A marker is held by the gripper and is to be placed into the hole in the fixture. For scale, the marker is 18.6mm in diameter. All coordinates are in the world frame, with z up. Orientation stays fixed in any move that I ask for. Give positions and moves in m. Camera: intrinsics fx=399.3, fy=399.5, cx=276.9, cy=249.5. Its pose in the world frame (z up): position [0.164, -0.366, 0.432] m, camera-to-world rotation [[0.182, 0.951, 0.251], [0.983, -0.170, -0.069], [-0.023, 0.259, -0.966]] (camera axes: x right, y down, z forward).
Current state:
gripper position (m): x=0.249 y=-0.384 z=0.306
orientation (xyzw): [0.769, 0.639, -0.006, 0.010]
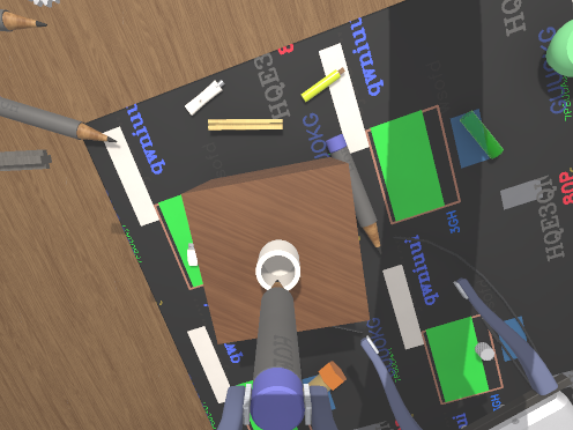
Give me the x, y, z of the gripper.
x=0.249 y=-0.384 z=0.306

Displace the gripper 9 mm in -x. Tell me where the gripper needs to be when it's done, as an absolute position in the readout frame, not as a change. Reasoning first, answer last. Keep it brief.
Now at x=0.249 y=-0.384 z=0.306
Move by x=-0.009 y=0.000 z=0.000
x: 0.249 - 0.009 = 0.240
y: -0.384 + 0.000 = -0.384
z: 0.306 + 0.000 = 0.306
=> x=0.240 y=-0.384 z=0.306
